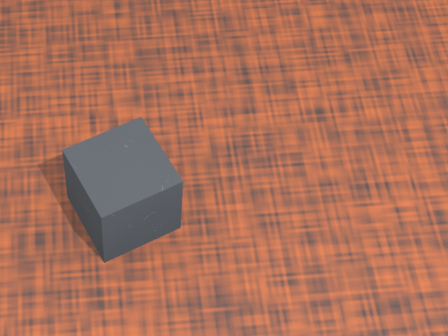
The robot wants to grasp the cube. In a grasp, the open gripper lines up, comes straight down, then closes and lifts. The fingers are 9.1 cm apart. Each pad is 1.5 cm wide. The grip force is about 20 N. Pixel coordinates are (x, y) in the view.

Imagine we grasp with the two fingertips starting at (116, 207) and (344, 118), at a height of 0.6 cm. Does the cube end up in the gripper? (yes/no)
no
